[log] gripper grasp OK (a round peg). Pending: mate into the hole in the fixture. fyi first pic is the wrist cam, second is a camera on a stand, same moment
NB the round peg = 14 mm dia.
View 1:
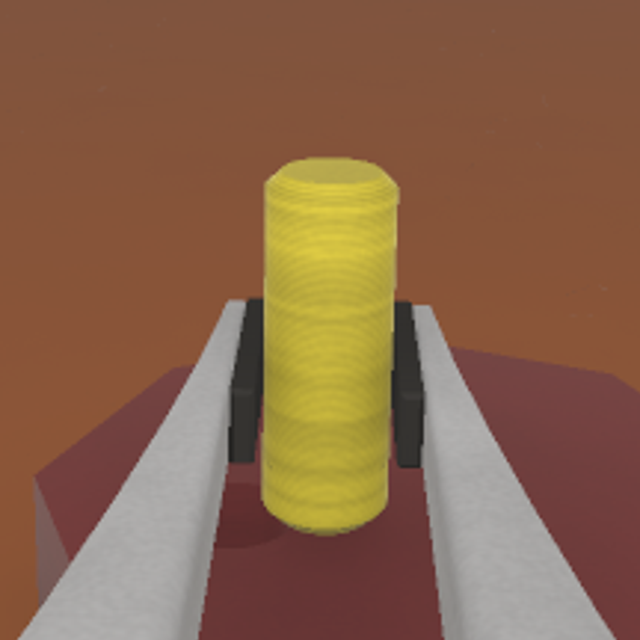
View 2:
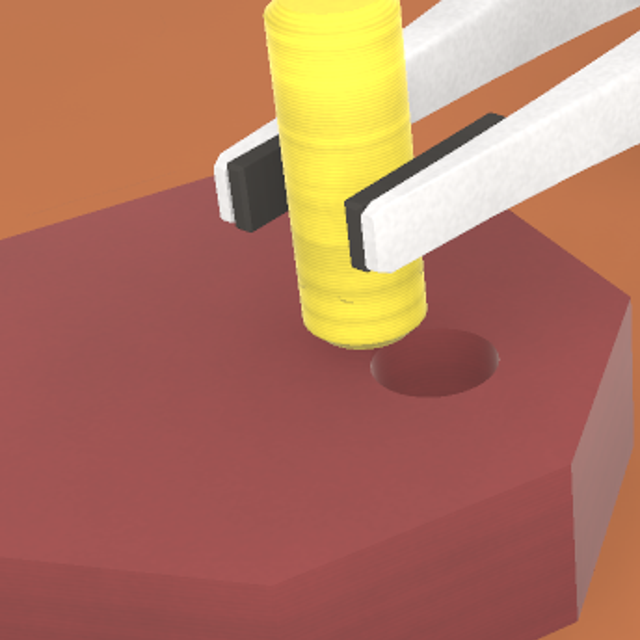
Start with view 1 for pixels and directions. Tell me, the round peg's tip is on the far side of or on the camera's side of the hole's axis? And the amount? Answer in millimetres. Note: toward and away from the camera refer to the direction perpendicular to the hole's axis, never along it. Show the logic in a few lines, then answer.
View 1: bottom at [324, 509], hole at [232, 514]
View 2: bottom at [366, 324], hole at [434, 362]
Let g be the gap along the axis, d the offset away from view 1's camera, and s the offset to the right in view 1
s ≈ 10.3 mm
In view 1 it looks 0.3 mm out along the axis: 0.87 g + 0.5 d - 0.02 s = 0.3
In view 2 it looks 4.9 mm out along the axis: 0.85 g - 0.41 d + 0.33 s = 4.9
Solving: g = 1.2 mm, d = -1.1 mm
=> camera's side, 1.1 mm
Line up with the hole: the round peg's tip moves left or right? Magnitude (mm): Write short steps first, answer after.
Bottom at [324, 509], hole at [232, 514]
Gap along the axis ≈ 1.2 mm
Pushed straight in, it lands at [324, 519]
Its miss has a component of 91.7 px right
Scale that way ≈ 8.89 px/mm
Offset = 91.7 / 8.89 = 10.3 mm
=> left, 10.3 mm
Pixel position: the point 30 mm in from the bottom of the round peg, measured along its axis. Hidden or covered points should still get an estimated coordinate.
[330, 255]
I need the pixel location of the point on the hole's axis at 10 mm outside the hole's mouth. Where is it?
[233, 432]
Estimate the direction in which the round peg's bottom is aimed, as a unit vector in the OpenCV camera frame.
[-0.03, 0.97, 0.24]
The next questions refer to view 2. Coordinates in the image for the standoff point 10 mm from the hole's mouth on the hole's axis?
[428, 283]
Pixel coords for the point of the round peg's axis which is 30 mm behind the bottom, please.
[339, 79]
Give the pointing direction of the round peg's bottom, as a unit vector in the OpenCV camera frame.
[0.03, 0.81, 0.58]
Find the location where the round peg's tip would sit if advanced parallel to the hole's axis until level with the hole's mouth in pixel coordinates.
[367, 333]
